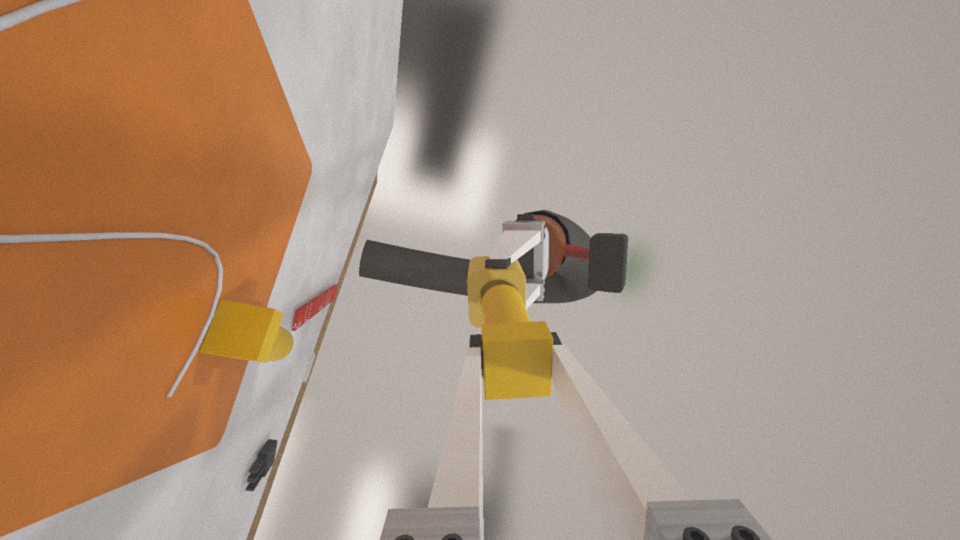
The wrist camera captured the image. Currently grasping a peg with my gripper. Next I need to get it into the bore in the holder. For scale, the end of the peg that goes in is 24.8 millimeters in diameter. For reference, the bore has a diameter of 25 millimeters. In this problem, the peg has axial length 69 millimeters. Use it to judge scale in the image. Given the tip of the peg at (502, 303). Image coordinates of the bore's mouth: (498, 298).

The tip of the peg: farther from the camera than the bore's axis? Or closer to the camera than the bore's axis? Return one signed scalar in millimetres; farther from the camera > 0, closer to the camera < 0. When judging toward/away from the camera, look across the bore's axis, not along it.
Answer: -2
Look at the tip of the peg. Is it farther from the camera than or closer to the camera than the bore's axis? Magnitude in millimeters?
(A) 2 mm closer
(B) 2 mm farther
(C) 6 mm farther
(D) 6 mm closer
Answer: A
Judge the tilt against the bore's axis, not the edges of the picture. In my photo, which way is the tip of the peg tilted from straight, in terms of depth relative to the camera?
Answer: Toward the camera
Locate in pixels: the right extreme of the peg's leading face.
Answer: (521, 299)
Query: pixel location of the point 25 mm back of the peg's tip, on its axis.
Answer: (506, 322)
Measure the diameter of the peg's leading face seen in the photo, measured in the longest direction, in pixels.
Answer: 40
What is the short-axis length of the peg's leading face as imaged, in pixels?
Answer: 36
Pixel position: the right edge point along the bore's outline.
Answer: (516, 295)
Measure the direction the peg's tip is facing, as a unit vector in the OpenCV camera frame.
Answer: [-0.04, -0.33, 0.94]
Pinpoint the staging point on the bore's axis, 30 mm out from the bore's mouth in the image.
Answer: (500, 314)
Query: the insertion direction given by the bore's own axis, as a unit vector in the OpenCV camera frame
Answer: [0.00, -0.24, 0.97]
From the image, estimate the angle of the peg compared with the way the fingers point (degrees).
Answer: 7
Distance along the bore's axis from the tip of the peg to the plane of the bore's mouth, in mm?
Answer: 17 mm
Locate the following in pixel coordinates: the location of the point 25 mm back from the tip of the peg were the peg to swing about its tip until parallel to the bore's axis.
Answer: (504, 318)
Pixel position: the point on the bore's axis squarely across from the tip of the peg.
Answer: (499, 307)
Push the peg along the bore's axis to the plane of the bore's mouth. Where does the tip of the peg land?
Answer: (500, 294)
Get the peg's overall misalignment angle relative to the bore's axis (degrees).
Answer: 6
